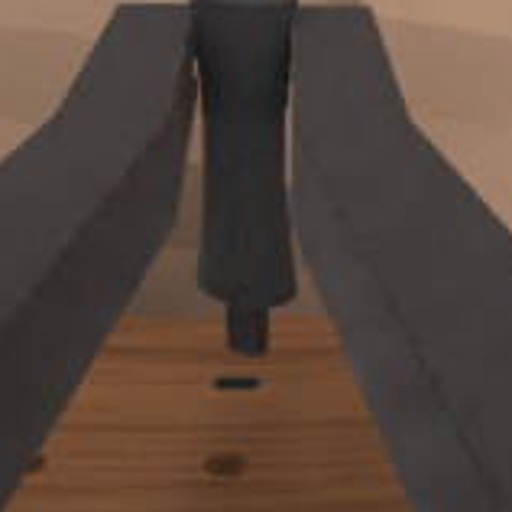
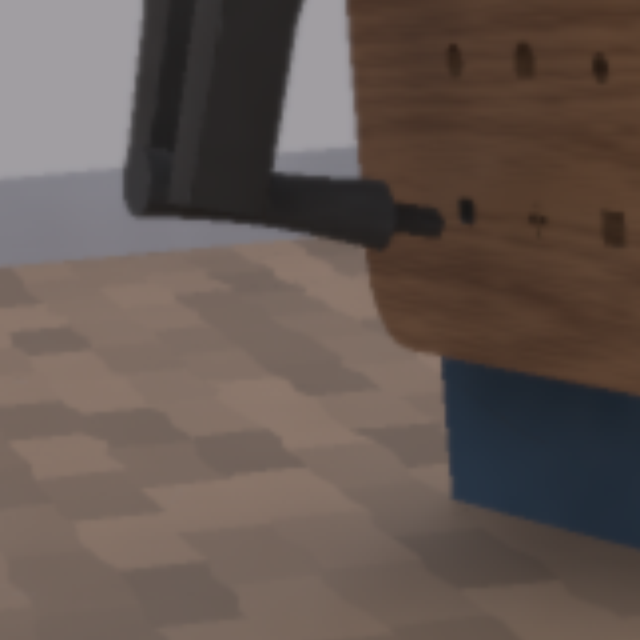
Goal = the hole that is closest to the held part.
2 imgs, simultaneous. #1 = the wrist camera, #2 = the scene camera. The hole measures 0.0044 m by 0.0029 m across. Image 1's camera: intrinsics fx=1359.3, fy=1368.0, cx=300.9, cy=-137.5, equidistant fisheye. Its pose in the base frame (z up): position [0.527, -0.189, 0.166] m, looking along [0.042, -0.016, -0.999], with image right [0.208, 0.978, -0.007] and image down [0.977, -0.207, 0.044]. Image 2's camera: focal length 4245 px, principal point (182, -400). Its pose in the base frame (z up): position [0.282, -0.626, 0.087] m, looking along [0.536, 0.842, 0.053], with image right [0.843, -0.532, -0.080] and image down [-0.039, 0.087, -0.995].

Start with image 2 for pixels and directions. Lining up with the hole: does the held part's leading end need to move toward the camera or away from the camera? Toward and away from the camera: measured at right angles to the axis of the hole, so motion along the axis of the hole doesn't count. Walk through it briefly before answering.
Image 2: tip at (437, 223), hole at (466, 211)
Image 1: tip at (247, 347), hole at (237, 382)
Let g be the gap along the axis, d the offset away from image 2's camera, and s the offset downward in image 2
s ≈ 1.0 mm
In image 2 it looks 3.7 mm out along the axis: 0.9 g + 0.43 d = 3.7
In image 1 it looks 1.2 mm across the axis (right is positive): 1.0 d - 0.03 s = 1.2
Solving: g = 3.5 mm, d = 1.2 mm
So: Toward
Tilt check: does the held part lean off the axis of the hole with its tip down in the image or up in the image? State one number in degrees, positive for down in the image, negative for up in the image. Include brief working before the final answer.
Tip at (437, 223)
30 mm back along its center line: (205, 190)
If it were straight, that would be at (207, 251)
The difference has a component of 61.0 px up in the image
At about 8.64 px/mm, that's 61.0 / 8.64 = 7.1 mm
Its rear end leans asin(7.1 / 30) = 14° that way, so its tip points down in the image
So: 14
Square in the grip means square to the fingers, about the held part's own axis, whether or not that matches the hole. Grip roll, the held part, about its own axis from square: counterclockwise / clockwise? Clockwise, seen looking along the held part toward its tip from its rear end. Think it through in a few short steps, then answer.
Across its tip, its midline runs from (434, 232) to (440, 213)
Square in the fingers, that would run from (436, 234) to (439, 212)
So it's rolled about 27° clockwise
So: Clockwise
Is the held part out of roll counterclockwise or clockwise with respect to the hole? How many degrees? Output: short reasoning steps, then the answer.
Across its tip, its midline runs from (434, 232) to (440, 213)
Matched to the hole, that would run from (436, 234) to (439, 212)
So it's rolled about 27° clockwise
So: Clockwise, 27 degrees
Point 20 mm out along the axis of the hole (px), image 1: (228, 193)
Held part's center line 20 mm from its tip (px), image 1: (244, 174)
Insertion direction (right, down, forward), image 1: [0.03, 1.00, 0.04]
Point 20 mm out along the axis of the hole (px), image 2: (315, 229)
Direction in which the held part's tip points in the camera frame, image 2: [0.93, 0.18, 0.32]
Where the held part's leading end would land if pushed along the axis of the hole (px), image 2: (463, 220)
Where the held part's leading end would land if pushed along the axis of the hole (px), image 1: (249, 378)
